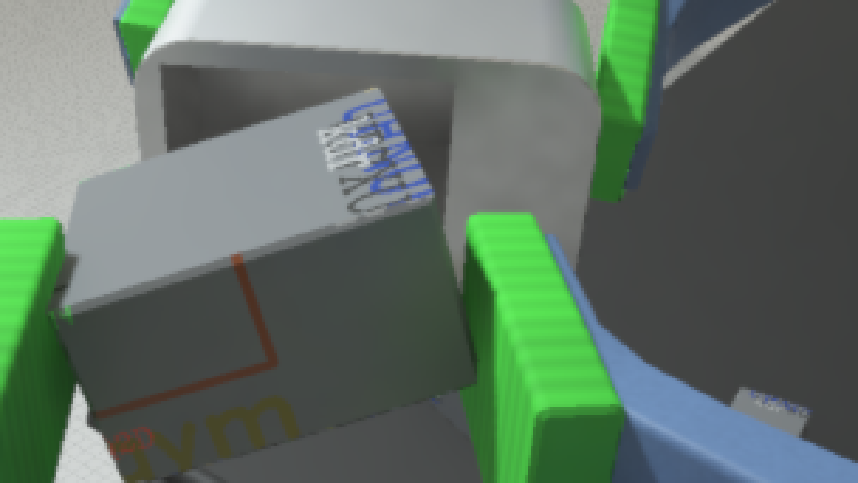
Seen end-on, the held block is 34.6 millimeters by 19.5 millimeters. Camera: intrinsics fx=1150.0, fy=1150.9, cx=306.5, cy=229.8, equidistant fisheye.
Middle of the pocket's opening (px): (305, 146)
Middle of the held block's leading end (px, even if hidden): (253, 210)
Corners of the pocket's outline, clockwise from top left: (159, 63), (455, 83), (444, 225), (170, 203)
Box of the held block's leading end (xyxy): [86, 92, 414, 320]
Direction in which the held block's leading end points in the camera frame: [-0.09, -0.39, 0.92]
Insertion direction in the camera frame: [0.14, -0.58, 0.80]
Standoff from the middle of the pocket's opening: 0.015 m
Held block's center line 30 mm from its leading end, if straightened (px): (197, 394)
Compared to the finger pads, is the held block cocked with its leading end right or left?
Left
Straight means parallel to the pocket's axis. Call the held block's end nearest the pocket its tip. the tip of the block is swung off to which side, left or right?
left
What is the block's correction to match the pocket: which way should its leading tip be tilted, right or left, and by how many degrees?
Right, 9 degrees
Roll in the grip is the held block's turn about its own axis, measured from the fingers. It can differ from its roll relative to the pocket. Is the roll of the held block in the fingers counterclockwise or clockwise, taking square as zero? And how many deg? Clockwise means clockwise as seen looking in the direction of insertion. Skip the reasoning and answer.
Counterclockwise, 17 degrees
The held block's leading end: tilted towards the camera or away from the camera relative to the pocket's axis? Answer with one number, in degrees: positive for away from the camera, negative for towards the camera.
16
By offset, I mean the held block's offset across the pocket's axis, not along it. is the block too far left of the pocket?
yes
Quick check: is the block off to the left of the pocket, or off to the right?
It's off to the left.
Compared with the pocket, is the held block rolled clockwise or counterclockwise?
Counterclockwise
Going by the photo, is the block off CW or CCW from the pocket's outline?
It's off 17° CCW.
